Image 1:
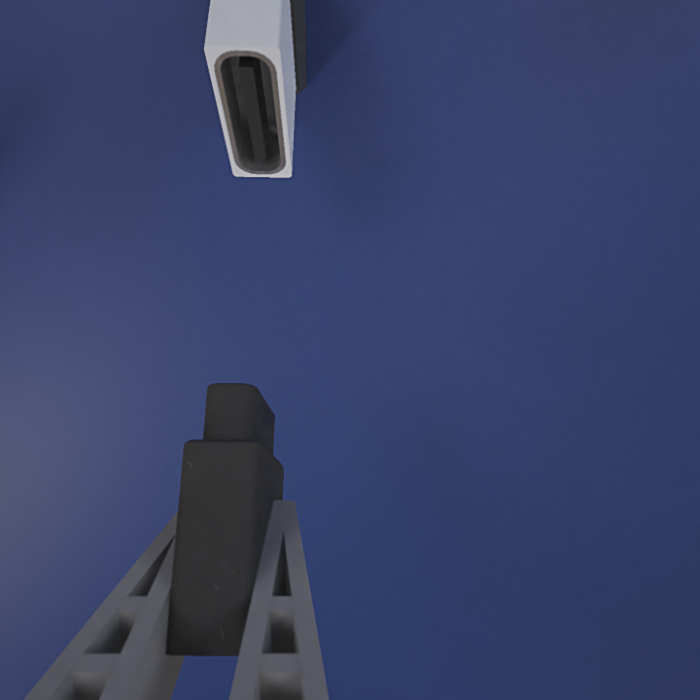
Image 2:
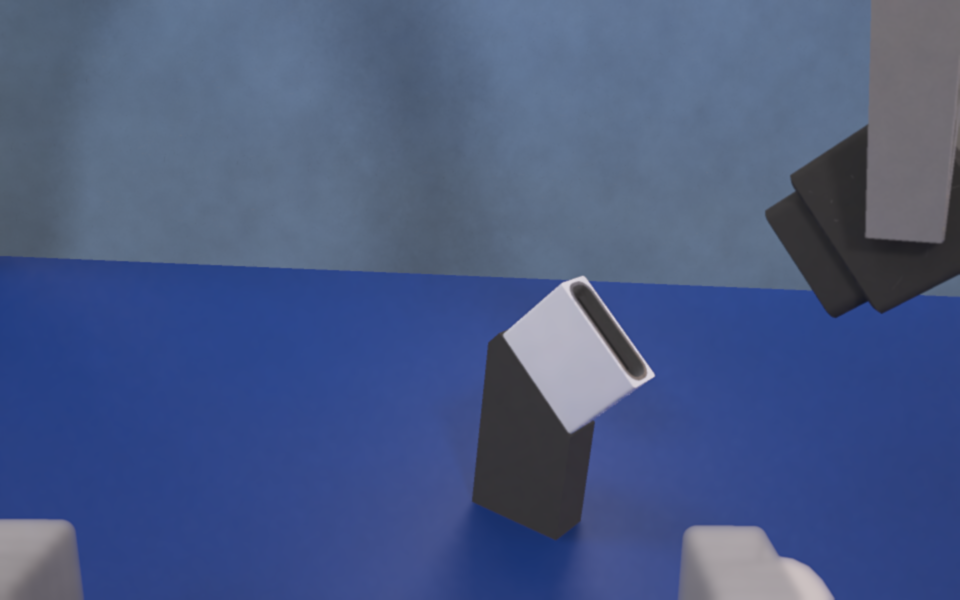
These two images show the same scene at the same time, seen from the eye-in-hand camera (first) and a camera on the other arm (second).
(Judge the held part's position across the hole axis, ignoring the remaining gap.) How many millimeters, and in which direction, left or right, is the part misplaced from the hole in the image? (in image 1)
2 mm, right

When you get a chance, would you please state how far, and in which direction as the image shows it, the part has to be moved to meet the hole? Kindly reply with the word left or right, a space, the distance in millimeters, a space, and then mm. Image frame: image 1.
left 2 mm

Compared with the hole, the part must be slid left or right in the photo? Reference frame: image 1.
Left

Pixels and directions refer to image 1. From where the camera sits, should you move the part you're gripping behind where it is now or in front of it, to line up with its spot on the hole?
In front

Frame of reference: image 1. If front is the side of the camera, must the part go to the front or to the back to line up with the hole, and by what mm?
To the front, 14 mm.

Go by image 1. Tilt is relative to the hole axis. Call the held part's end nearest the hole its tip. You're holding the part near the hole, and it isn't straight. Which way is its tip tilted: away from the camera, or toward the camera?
toward

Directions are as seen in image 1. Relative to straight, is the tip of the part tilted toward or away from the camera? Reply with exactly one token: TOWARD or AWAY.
TOWARD
